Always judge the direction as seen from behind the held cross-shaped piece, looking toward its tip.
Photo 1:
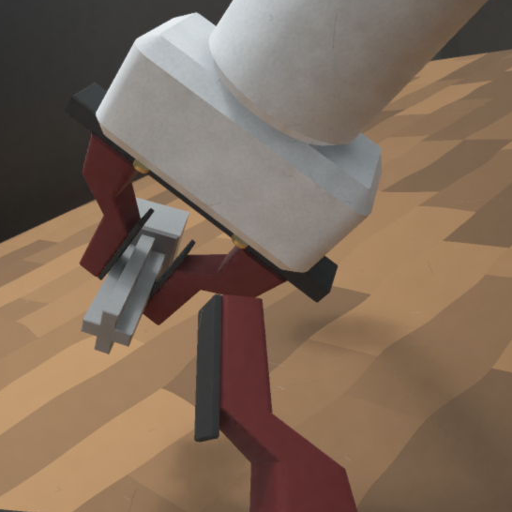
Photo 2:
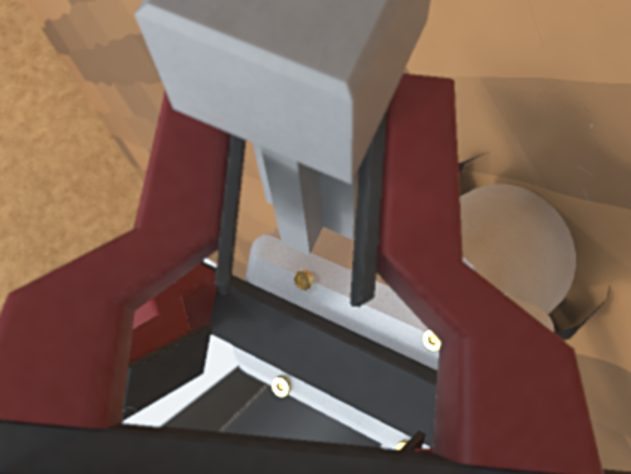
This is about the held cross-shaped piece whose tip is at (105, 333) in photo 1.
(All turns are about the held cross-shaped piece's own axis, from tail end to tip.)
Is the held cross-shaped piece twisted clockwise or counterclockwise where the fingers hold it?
clockwise
